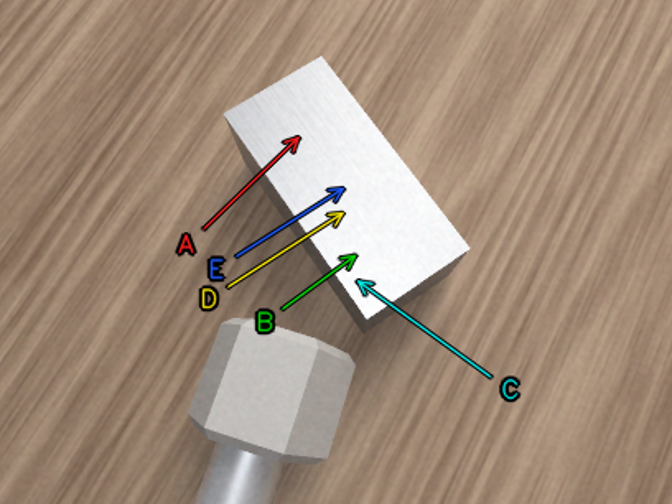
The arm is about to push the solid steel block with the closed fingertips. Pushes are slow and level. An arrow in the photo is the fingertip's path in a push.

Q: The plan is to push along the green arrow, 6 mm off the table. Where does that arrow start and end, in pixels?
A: From (282, 308) to (355, 255)

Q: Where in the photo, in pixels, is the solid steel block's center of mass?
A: (343, 200)

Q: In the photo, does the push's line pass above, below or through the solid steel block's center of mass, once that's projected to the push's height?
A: Below it

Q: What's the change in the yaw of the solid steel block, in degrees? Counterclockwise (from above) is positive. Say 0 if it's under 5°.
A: 22
